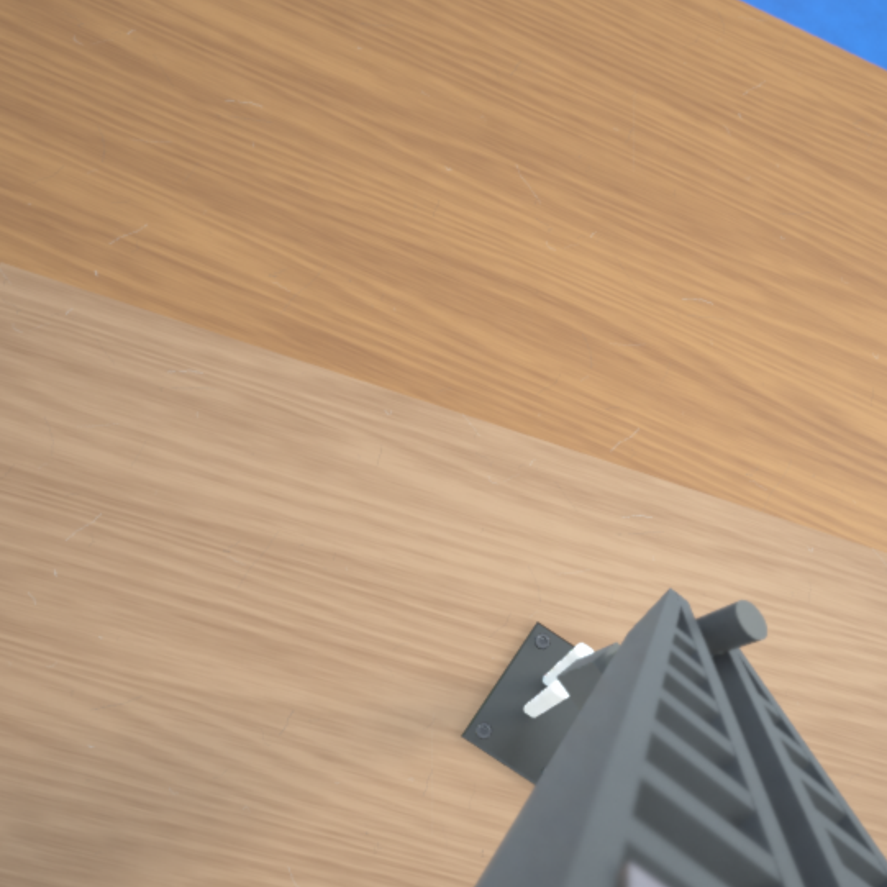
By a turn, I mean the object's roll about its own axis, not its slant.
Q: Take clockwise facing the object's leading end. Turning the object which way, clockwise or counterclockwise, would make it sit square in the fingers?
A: clockwise

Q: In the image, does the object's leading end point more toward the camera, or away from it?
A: away

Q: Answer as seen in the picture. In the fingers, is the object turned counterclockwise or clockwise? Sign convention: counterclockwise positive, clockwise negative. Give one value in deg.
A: -17.8
